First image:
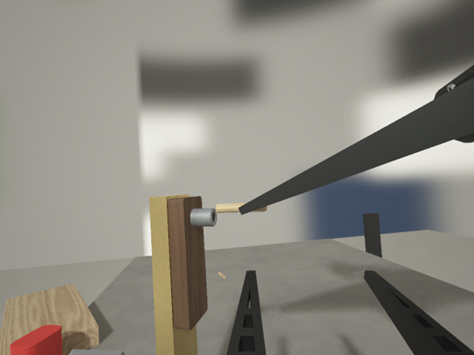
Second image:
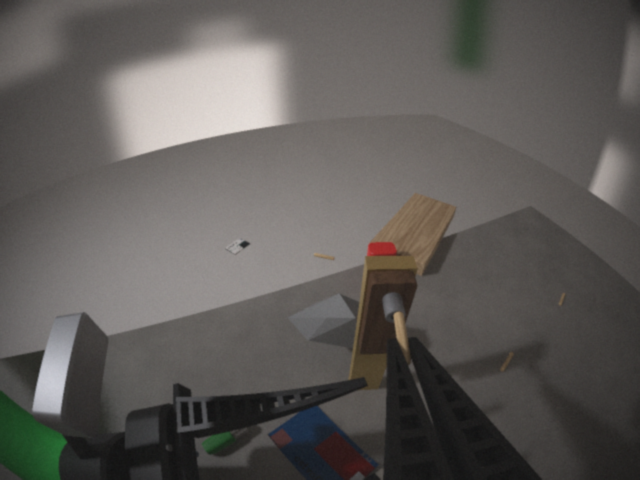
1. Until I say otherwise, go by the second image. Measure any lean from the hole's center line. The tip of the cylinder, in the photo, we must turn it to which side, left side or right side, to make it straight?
left
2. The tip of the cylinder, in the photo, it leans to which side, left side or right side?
right
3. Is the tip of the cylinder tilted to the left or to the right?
The tip is tilted to the right.
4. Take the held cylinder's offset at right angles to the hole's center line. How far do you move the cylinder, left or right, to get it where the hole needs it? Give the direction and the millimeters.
2 mm left
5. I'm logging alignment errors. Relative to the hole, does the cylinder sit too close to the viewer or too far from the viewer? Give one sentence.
It sits too close to the viewer.
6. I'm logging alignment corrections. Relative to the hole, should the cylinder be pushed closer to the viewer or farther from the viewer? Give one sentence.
It should be pushed farther from the viewer.
